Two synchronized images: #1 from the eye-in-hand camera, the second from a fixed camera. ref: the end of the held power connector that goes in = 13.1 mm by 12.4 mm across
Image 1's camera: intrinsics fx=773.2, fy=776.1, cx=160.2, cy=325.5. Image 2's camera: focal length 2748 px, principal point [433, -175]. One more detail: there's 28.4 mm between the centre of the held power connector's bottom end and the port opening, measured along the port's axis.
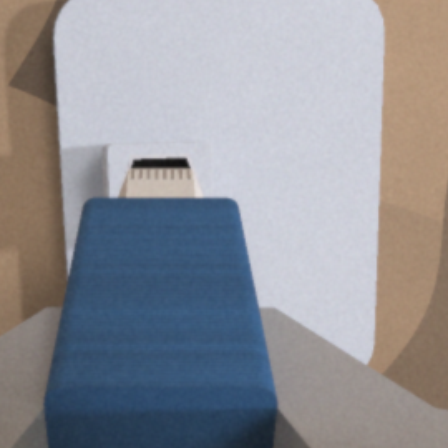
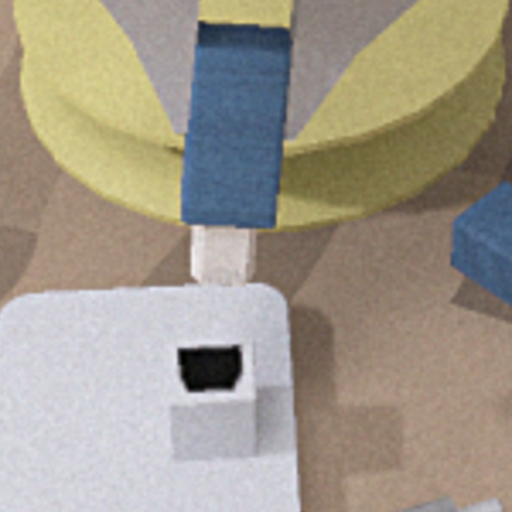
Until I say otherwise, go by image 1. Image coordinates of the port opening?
[161, 194]

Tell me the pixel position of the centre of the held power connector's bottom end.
[160, 208]

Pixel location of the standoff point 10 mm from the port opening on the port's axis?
[167, 198]

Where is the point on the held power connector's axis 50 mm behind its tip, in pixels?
[160, 434]

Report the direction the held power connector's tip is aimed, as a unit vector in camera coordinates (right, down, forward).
[0.00, -0.55, 0.84]

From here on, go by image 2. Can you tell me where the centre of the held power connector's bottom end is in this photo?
[221, 274]

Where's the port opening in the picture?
[210, 369]

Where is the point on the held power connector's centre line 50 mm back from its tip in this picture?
[241, 52]

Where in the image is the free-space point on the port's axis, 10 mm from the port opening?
[208, 336]

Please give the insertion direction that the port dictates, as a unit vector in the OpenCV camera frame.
[-0.02, 0.81, 0.58]

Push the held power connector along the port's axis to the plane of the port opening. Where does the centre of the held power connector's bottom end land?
[225, 367]

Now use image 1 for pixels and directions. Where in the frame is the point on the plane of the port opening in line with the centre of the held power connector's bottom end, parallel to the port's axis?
[143, 196]

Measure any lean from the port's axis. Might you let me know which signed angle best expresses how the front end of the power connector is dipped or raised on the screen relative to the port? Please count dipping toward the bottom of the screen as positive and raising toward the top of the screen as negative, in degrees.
-20°

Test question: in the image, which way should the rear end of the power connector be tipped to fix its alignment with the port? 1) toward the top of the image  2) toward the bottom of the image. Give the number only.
1

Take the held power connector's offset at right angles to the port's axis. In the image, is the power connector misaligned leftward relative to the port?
Yes

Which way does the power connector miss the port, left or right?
left

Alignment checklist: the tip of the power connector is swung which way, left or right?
right

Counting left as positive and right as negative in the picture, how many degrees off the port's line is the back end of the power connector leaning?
6°

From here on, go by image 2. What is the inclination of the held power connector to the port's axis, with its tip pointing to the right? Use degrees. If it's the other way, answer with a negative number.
-7

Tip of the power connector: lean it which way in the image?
Right

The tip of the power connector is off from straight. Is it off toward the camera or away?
toward

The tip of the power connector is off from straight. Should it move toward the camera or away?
away
